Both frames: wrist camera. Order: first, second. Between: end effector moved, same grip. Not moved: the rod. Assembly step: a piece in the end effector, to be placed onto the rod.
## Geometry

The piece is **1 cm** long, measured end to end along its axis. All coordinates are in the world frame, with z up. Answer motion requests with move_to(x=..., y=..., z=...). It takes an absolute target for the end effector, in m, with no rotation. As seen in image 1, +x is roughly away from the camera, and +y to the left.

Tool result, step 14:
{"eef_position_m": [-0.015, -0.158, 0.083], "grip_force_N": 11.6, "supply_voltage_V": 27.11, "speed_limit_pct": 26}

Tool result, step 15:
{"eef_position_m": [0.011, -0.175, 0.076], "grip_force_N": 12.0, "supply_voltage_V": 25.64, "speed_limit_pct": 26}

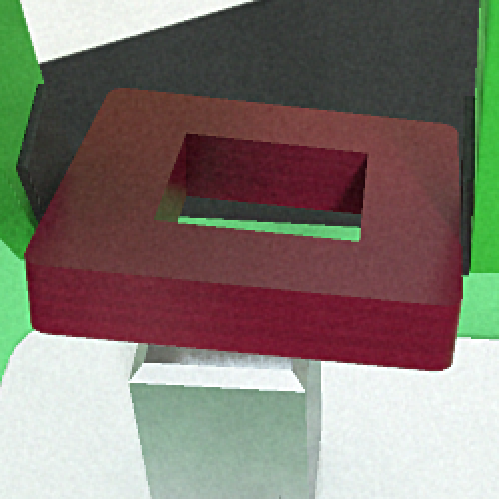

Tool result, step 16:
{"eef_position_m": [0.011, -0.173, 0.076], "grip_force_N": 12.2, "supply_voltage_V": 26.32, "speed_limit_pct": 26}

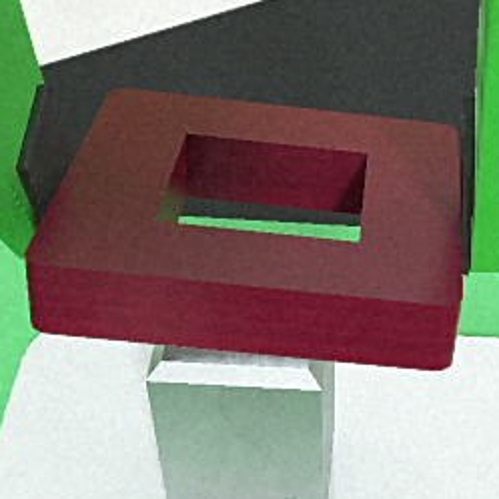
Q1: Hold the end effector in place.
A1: move_to(x=0.011, y=-0.173, z=0.076)
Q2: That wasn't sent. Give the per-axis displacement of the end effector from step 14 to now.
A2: [0.026, -0.015, -0.007]
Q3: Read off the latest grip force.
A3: 12.2 N
